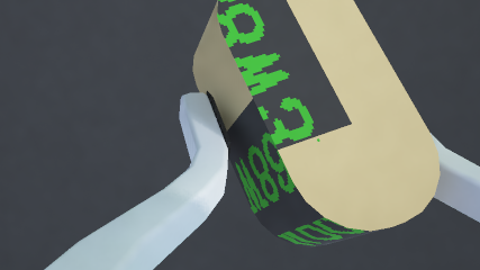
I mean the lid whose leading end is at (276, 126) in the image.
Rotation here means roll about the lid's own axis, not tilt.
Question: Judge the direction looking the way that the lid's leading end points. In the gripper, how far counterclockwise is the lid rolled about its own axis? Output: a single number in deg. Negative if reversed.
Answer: 19
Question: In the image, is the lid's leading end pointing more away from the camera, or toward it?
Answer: Away
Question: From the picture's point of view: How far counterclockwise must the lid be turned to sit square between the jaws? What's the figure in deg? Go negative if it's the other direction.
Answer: -19
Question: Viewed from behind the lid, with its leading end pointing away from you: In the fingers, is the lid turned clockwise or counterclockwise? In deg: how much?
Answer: Counterclockwise, 19°
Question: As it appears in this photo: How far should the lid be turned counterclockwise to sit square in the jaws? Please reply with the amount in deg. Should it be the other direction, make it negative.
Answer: -19
